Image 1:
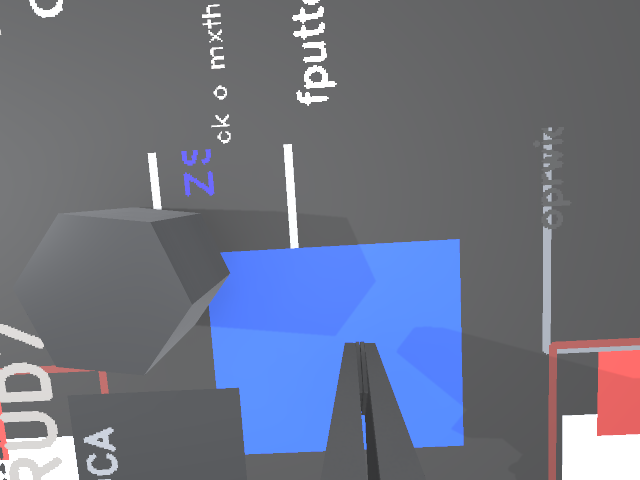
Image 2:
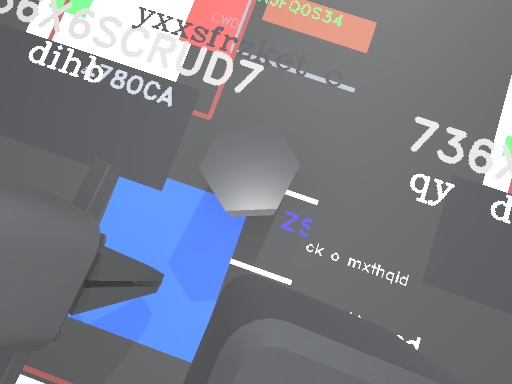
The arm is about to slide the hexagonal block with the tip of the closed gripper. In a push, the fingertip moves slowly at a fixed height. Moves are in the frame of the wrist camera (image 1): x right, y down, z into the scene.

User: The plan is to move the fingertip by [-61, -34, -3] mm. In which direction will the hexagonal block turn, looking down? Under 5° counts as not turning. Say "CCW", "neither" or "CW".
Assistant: CCW
